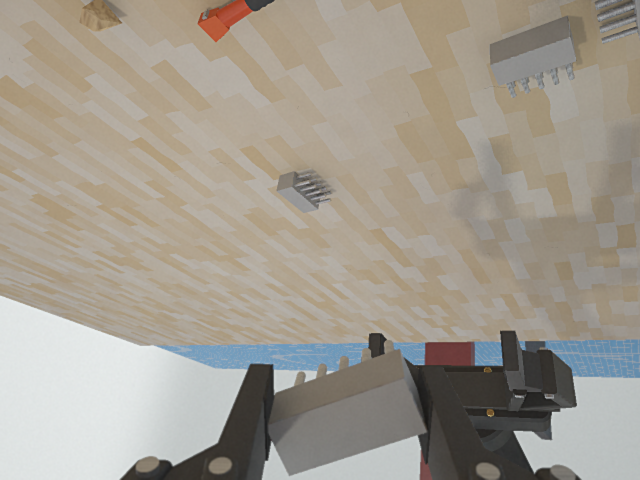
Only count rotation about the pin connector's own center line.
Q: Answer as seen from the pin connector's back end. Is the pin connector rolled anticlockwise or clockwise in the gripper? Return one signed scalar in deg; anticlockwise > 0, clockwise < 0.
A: 24
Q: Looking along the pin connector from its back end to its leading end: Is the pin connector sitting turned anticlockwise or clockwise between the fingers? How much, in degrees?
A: Anticlockwise, 24 degrees
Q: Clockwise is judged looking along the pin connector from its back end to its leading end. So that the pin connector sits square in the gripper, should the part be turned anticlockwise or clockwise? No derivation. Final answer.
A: Clockwise
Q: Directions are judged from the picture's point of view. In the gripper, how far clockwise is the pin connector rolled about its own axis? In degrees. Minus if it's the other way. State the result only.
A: -24
